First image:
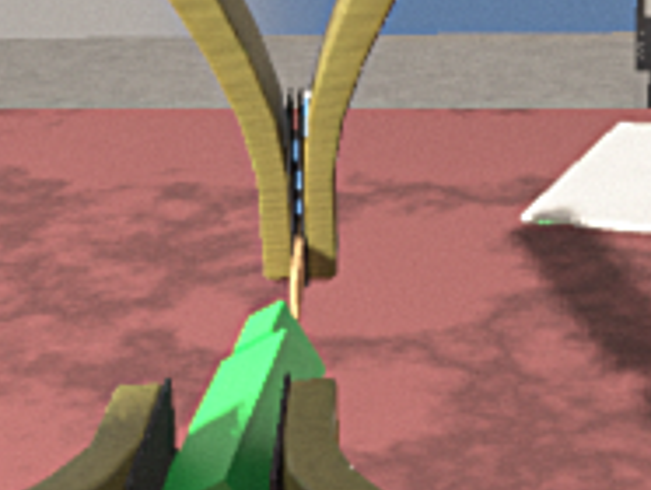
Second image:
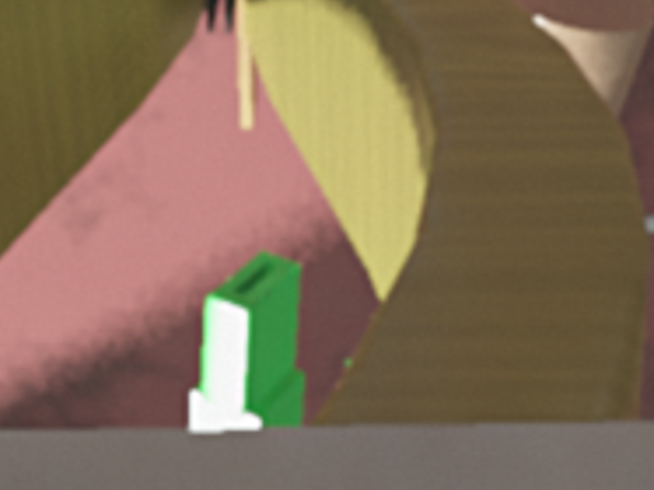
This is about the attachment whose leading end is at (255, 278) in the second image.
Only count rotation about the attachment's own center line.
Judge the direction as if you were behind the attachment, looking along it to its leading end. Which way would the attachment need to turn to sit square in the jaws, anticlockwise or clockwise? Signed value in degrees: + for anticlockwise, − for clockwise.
-28

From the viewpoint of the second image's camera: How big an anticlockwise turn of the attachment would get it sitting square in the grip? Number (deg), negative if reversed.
28
